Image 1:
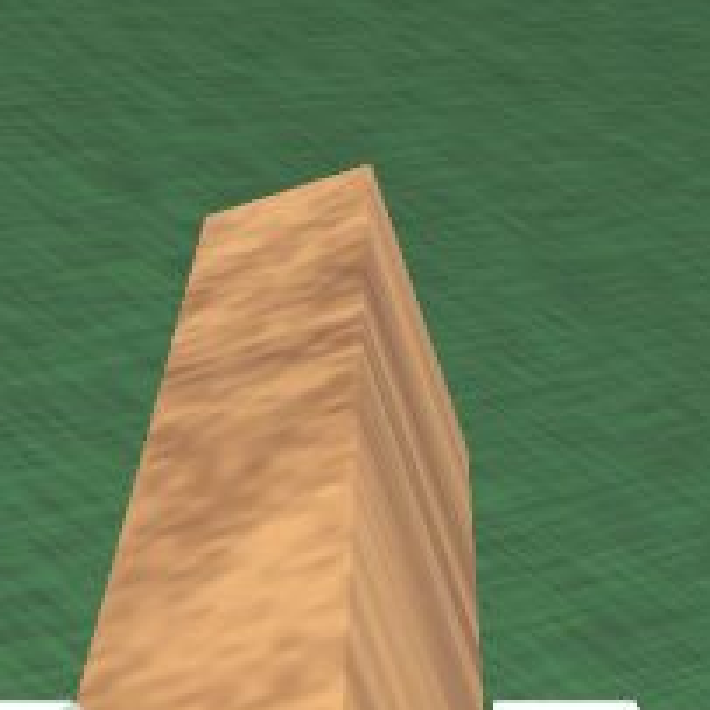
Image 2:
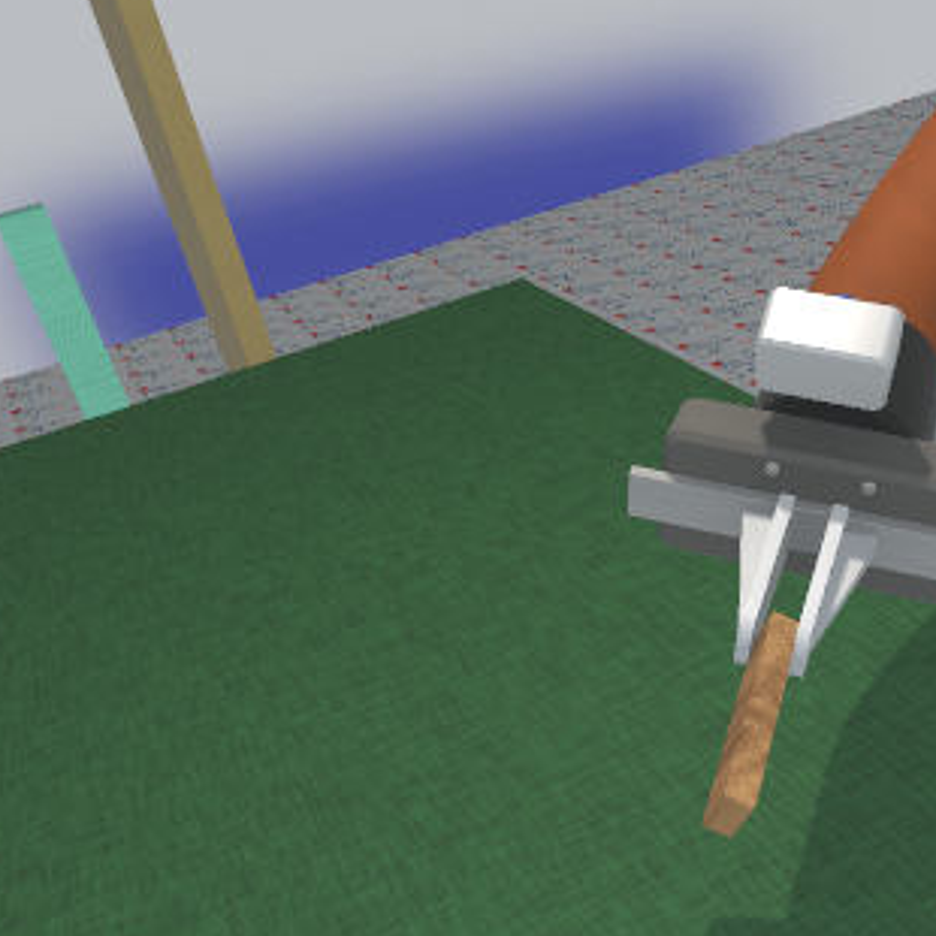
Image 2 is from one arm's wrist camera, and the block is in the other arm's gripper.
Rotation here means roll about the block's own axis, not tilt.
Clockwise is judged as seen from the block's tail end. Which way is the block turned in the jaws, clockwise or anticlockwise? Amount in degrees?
Anticlockwise, 18°
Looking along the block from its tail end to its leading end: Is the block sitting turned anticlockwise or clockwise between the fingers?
Anticlockwise
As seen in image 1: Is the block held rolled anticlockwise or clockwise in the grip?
Anticlockwise
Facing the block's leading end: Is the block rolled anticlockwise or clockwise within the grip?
Clockwise
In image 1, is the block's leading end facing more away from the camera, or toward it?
Away
